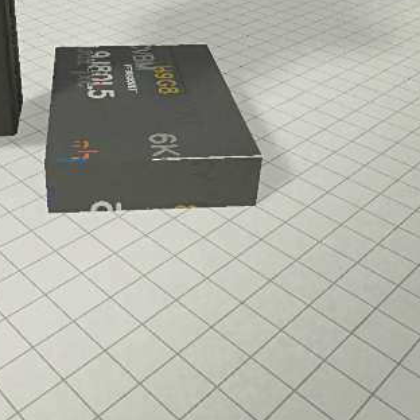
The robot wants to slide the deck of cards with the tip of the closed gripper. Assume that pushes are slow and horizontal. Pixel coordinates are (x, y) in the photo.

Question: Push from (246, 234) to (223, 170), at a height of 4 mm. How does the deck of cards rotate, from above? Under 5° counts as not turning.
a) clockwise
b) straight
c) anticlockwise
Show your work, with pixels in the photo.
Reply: In the photo, it goes mostly up.
The center of mass is at (140, 114). Projected to the push's height, it's at (140, 124).
The push's line passes right of the center of mass.
Pushing up, right of the center of mass, turns it counterclockwise.
Answer: c
